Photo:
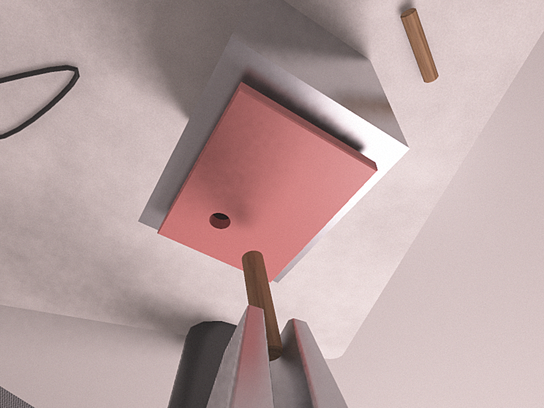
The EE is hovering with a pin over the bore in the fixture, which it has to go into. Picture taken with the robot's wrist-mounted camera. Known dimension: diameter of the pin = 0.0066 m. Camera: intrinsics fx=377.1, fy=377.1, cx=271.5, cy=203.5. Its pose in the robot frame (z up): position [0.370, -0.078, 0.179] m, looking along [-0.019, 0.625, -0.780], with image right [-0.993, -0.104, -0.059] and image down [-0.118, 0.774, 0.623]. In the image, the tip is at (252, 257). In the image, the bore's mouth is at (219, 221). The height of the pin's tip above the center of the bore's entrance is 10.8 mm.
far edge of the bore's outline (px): (218, 228)
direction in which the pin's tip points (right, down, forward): [-0.17, -0.61, 0.78]
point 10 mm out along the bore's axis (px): (214, 242)
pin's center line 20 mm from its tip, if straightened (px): (244, 312)
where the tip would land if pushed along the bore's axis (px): (255, 233)

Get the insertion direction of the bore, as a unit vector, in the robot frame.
[0.00, 0.00, -1.00]

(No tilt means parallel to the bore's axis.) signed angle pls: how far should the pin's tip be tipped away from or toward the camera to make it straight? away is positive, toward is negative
-3°

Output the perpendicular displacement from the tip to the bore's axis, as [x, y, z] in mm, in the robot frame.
[11.9, -3.4, 0.0]

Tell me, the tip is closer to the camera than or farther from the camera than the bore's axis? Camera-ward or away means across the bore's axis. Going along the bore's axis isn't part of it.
farther

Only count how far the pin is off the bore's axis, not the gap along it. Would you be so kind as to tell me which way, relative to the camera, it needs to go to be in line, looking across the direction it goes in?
Toward the camera

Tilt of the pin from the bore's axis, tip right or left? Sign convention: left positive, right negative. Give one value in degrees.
13
